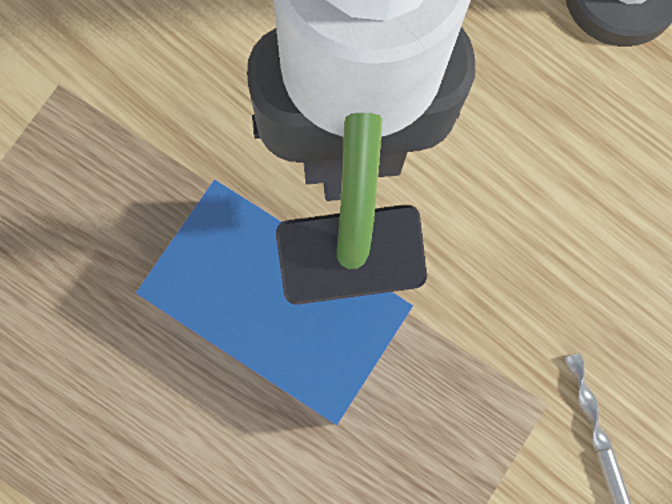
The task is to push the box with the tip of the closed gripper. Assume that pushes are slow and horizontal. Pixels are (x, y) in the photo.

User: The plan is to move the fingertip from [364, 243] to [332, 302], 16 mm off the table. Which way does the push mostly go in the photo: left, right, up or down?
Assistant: down

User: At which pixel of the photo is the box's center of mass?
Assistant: [276, 304]

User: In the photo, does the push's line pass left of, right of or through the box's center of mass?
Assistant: Right of it

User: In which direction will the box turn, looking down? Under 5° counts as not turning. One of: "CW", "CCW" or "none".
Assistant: CW
